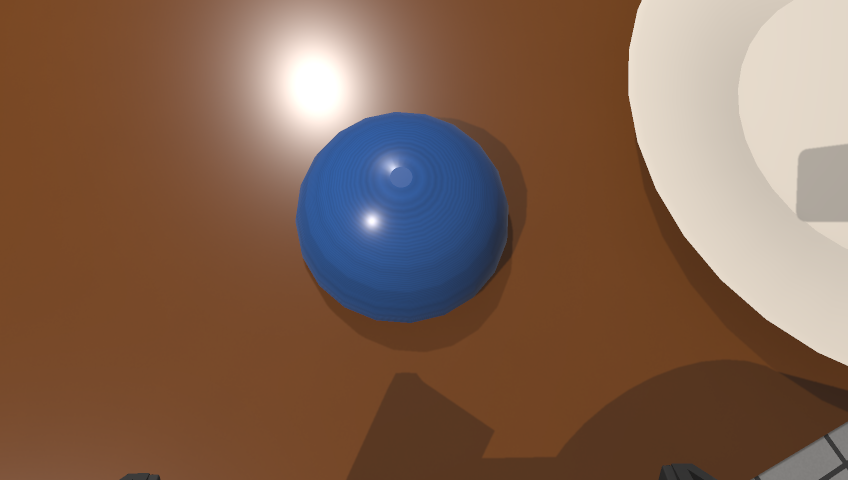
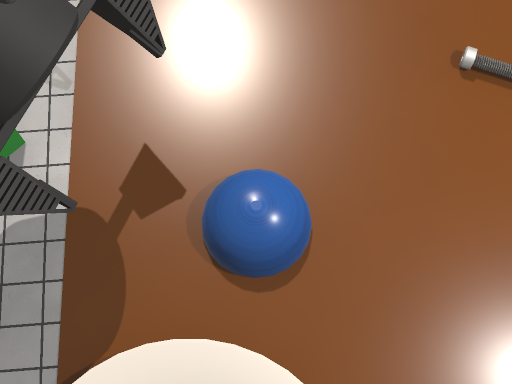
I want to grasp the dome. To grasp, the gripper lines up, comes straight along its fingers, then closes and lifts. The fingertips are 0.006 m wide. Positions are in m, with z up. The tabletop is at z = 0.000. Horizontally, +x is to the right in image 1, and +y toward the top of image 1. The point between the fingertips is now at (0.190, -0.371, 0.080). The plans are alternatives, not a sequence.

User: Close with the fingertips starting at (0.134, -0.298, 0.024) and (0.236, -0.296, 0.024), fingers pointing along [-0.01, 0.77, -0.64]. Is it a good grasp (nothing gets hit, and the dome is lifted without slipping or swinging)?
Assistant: No

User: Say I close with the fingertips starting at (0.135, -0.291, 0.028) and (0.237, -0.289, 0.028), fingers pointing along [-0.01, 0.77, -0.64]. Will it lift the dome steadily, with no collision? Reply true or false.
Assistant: false

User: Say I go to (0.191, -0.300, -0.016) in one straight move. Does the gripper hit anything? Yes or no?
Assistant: Yes

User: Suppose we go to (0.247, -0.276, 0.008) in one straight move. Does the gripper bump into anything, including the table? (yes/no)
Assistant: yes
